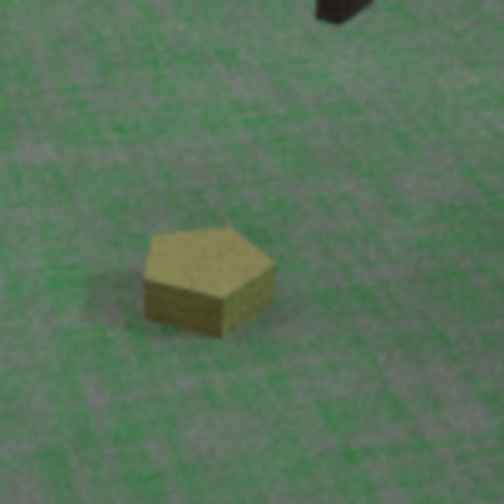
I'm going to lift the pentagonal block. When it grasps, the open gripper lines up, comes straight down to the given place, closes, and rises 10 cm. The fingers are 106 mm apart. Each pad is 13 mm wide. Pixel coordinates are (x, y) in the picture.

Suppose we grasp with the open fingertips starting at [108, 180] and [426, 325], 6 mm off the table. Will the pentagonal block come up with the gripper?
No.
